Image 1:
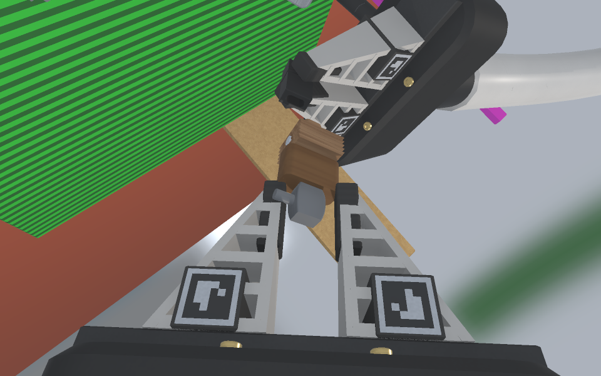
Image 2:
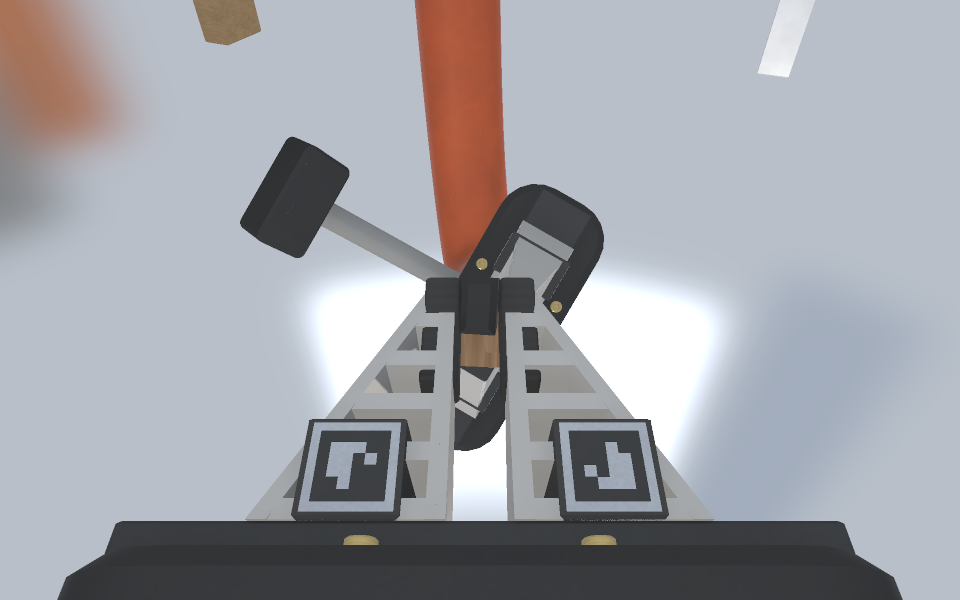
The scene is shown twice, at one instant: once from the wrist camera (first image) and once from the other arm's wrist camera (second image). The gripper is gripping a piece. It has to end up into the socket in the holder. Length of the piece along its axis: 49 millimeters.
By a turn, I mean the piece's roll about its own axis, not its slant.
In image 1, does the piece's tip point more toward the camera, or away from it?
away

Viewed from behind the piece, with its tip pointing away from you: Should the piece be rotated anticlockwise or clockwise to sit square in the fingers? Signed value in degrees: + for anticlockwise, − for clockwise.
28
